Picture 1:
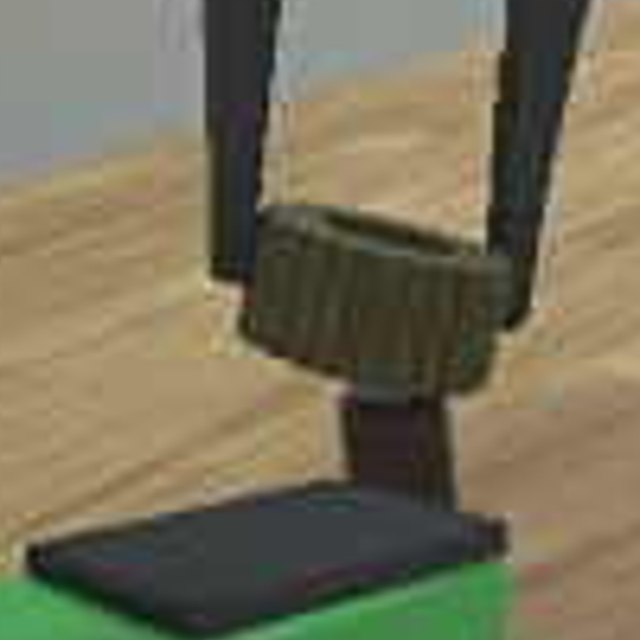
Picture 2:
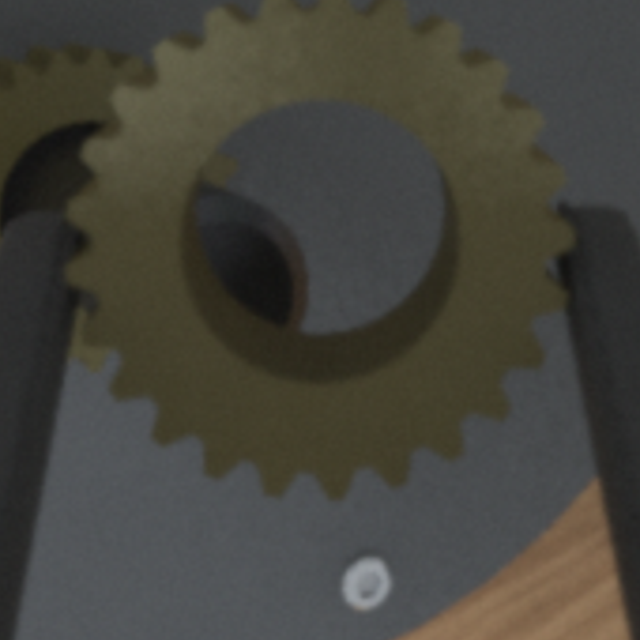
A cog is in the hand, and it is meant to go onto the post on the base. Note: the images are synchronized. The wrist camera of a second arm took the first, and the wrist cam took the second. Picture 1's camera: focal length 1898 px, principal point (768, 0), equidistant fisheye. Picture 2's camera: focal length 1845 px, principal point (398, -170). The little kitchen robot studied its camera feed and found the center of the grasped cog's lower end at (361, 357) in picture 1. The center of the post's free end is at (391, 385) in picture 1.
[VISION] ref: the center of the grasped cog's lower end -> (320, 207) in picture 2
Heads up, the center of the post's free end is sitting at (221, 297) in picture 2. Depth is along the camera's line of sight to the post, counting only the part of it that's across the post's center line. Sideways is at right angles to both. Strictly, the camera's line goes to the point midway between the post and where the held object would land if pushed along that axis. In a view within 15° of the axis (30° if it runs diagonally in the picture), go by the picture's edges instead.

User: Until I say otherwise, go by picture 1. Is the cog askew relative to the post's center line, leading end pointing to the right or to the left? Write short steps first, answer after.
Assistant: Leading end at (361, 357)
10 mm back along its center line: (379, 275)
If it were straight, that would be at (354, 275)
The difference has a component of 25.5 px to the right
At about 8.56 px/mm, that's 25.5 / 8.56 = 3.0 mm
Its rear end leans asin(3.0 / 10) = 17° that way, so its leading end points to the left
Final answer: left
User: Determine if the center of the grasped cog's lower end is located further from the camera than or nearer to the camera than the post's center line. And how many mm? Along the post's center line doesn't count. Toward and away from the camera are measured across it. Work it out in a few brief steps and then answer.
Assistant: Picture 1: leading end at (361, 357), post at (391, 385)
Picture 2: leading end at (320, 207), post at (221, 297)
Let g be the gap along the axis, d the offset away from picture 1's camera, and s the offset to the right in picture 1
s ≈ -3.3 mm
In picture 1 it looks 3.6 mm out along the axis: 0.95 g + 0.32 d = 3.6
In picture 2 it looks -8.5 mm across the axis (down is positive): 0.94 d + 0.34 s = -8.5
Solving: g = 6.4 mm, d = -7.8 mm
Final answer: nearer, 7.8 mm
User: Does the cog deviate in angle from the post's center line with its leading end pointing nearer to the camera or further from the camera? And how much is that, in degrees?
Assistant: nearer, 5°
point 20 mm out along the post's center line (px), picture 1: (378, 227)
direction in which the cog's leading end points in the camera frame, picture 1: [-0.24, 0.97, -0.02]
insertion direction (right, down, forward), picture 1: [0.03, 0.99, 0.13]
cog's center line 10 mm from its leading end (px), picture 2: (320, 228)
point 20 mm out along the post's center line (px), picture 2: (308, 353)
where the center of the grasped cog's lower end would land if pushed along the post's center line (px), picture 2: (292, 196)
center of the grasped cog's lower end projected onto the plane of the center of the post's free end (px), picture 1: (366, 408)
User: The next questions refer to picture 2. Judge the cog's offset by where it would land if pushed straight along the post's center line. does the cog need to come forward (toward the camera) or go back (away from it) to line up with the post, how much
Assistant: forward, 1.4 mm
